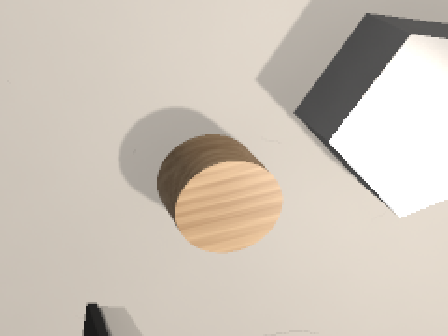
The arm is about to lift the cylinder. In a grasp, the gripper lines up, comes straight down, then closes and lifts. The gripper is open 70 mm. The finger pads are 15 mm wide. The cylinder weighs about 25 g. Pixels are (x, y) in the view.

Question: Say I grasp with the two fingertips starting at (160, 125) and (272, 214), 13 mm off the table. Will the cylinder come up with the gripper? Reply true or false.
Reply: true
